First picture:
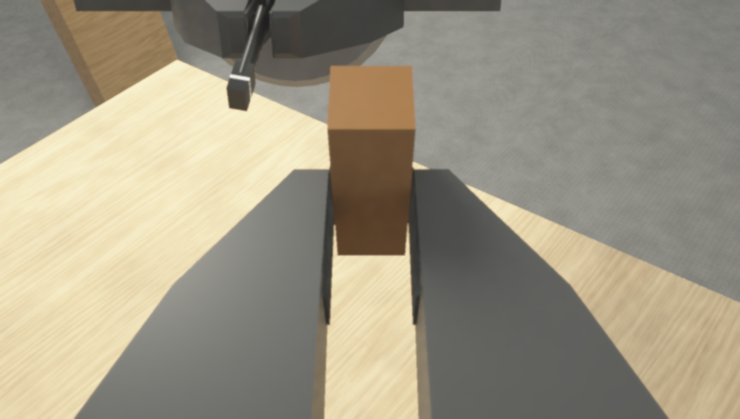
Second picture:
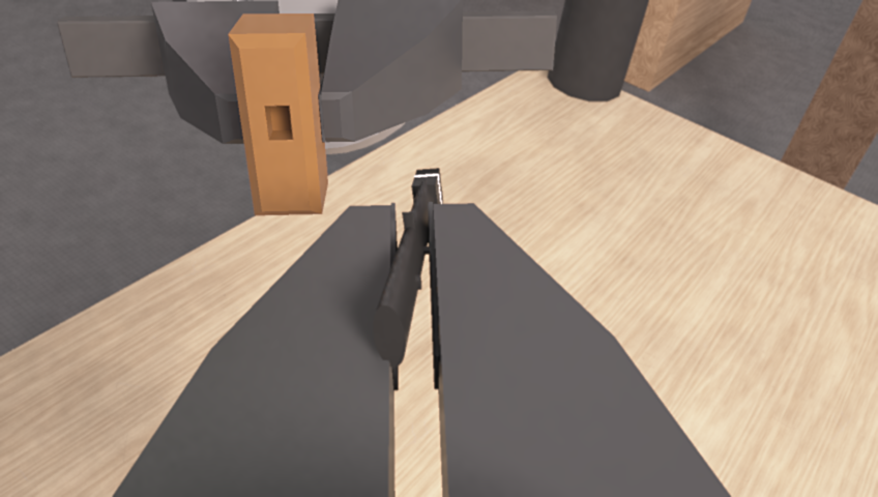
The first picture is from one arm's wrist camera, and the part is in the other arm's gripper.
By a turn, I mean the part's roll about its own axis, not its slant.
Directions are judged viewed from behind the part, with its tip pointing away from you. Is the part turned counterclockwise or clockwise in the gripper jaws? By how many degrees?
6 deg counterclockwise

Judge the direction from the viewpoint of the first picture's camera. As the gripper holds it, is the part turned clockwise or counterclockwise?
clockwise

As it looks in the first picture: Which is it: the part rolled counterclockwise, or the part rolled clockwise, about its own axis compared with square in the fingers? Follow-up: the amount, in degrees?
6 deg clockwise

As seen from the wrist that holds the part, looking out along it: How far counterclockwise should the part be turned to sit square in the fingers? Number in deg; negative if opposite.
-6
